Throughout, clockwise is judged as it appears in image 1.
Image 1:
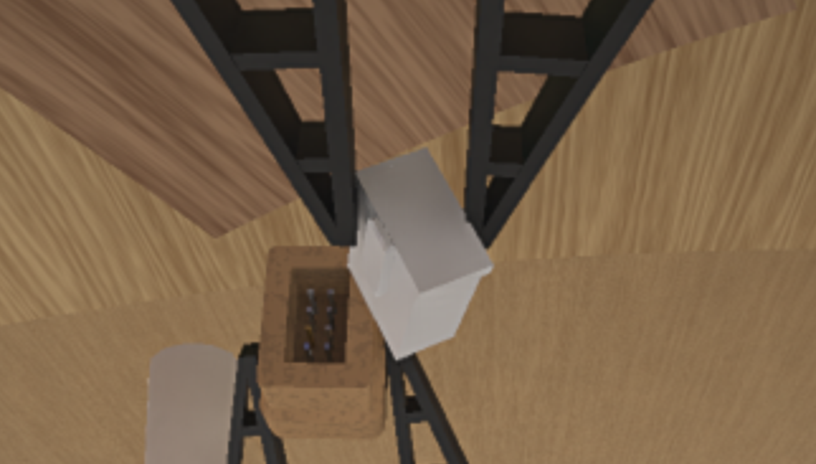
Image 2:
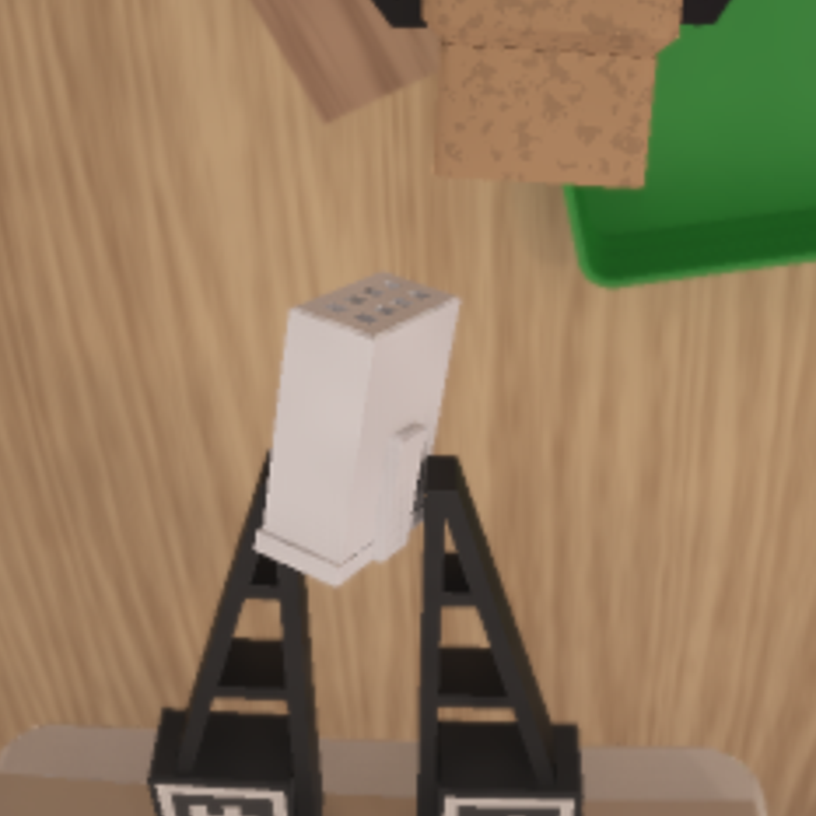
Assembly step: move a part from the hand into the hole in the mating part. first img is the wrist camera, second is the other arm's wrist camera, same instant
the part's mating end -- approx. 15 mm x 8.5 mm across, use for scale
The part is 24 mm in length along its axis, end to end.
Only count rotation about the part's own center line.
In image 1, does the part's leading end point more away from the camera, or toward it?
away

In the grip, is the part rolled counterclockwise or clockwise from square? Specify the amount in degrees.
counterclockwise, 28 deg

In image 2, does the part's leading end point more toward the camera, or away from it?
toward
